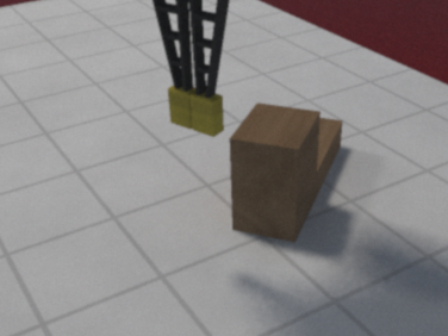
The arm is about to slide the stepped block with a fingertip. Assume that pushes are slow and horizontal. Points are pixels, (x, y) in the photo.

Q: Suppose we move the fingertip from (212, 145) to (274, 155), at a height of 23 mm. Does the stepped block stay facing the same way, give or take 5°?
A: Yes
